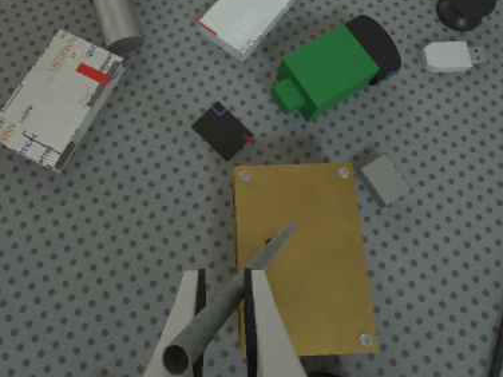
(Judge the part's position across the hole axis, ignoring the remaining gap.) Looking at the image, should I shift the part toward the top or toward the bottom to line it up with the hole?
Shift it toward the bottom of the image.
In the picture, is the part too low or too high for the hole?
It's too high in the picture.
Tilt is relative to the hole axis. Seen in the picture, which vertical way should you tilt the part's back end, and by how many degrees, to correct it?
Up, 12.5°
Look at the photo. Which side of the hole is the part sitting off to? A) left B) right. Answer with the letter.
B
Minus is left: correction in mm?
-7 mm
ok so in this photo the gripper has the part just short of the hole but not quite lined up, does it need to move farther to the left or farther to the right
farther to the left
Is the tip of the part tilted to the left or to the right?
The tip is tilted to the right.
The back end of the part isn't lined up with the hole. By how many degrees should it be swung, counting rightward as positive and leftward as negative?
+16.6°
